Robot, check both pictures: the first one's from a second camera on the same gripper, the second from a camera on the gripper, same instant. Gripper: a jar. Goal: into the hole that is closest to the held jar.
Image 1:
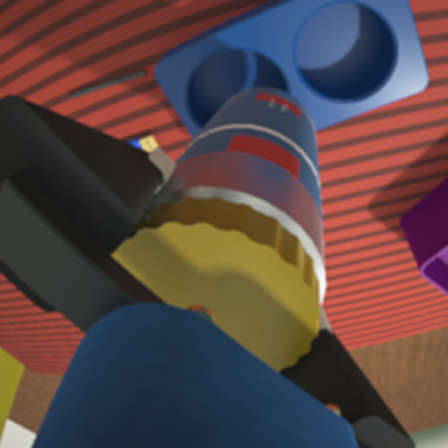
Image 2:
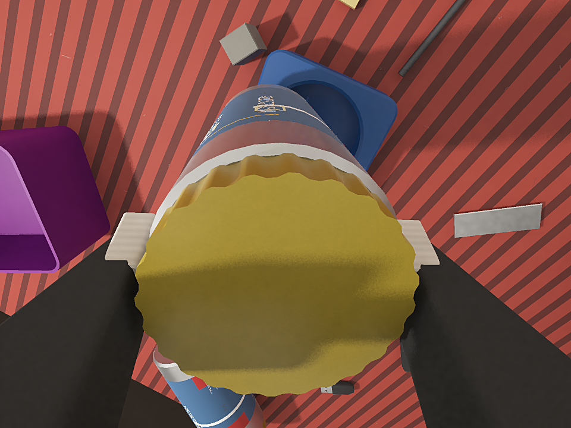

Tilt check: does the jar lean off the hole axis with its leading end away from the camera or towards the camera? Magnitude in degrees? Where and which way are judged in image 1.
Away, 9 degrees
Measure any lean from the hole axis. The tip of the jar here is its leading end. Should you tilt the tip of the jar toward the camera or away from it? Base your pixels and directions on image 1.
toward
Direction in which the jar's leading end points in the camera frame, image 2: [-0.06, -0.45, 0.89]
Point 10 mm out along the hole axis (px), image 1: (237, 104)
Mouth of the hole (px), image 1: (237, 98)
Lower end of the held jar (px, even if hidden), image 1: (264, 137)
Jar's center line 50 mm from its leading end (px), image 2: (270, 164)
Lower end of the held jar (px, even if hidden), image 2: (268, 138)
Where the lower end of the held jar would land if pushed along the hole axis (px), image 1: (263, 123)
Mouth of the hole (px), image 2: (310, 136)
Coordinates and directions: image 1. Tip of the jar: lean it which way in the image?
Left
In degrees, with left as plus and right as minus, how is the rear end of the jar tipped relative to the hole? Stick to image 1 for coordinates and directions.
+8°
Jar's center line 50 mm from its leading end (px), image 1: (253, 169)
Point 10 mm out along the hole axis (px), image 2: (309, 139)
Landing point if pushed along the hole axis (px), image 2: (274, 132)
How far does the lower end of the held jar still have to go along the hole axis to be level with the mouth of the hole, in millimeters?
Can't tell exactly from this far: roughly 14 to 39 mm. A closer look would help.
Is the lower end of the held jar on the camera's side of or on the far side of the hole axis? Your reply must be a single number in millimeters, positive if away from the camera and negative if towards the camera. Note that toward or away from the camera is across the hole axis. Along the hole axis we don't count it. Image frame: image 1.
+17.7
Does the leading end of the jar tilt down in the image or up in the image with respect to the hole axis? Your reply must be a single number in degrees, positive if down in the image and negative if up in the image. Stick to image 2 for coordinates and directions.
-1
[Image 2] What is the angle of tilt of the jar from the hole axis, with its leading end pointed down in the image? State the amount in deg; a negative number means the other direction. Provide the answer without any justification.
-1
